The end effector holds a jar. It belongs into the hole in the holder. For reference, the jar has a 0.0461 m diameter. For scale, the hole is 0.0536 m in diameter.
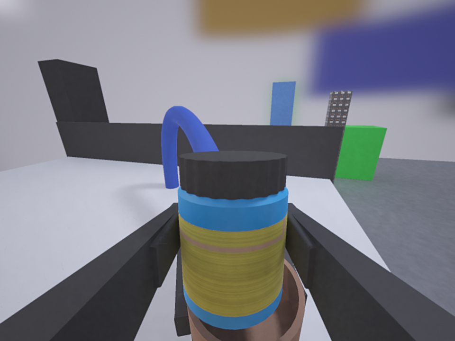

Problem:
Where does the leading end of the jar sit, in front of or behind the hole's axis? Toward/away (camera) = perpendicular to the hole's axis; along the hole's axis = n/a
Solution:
in front
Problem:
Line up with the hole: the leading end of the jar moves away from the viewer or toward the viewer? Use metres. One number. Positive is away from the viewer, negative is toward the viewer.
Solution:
0.0047
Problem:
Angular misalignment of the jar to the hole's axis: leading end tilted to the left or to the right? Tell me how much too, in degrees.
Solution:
0°
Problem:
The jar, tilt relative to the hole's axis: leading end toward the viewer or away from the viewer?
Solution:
toward
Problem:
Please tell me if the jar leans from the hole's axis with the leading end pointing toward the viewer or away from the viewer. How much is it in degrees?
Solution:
toward, 9°
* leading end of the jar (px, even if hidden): (232, 282)
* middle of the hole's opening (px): (244, 282)
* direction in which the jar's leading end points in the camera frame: [0.00, 0.98, 0.20]
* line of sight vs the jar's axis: 47°
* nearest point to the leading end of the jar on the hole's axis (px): (244, 274)
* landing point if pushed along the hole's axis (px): (232, 290)
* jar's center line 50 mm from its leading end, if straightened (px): (231, 188)
